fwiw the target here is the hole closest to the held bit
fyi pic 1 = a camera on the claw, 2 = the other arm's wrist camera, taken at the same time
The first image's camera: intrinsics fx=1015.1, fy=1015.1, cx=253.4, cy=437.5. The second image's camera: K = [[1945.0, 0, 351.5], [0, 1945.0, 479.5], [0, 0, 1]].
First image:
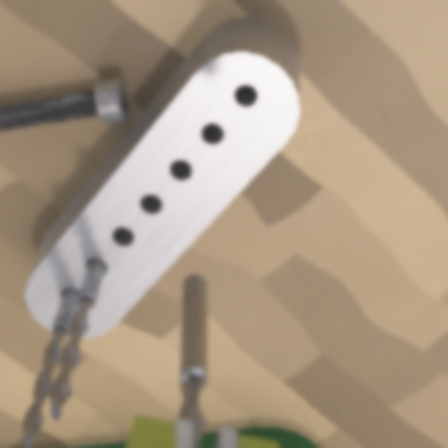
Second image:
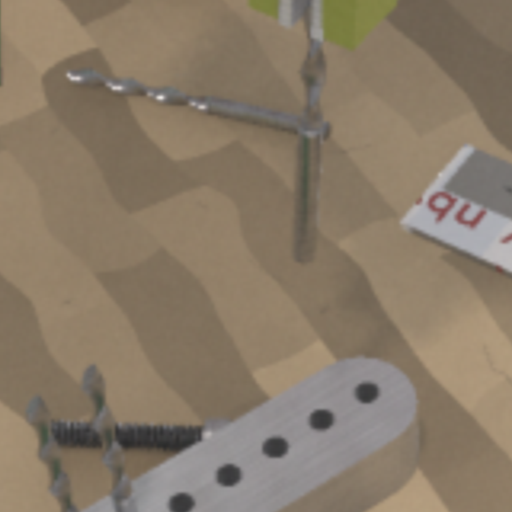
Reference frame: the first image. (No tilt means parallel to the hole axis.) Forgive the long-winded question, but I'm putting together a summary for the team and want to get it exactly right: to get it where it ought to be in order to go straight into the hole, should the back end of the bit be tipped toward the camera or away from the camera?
Away
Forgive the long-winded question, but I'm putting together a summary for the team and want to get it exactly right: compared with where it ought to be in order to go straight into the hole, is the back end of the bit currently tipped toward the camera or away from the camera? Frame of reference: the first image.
Toward
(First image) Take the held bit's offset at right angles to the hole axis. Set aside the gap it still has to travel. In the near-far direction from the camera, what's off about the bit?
It's too far from the camera.
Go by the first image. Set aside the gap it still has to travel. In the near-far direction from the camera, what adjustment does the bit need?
Move it nearer the camera.
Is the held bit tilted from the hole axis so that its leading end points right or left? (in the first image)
Left
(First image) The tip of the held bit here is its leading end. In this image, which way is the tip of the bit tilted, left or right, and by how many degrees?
Left, 4 degrees
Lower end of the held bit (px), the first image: [194, 283]
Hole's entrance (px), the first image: [212, 134]
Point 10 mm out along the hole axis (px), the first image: [208, 161]
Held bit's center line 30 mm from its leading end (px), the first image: [193, 400]
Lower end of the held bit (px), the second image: [303, 256]
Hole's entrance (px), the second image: [321, 419]
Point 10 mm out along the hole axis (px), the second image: [317, 384]
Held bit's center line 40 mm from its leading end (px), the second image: [314, 45]
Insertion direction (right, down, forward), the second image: [0.06, 0.57, 0.82]
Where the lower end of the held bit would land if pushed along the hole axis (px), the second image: [323, 427]
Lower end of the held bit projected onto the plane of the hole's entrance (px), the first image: [217, 141]
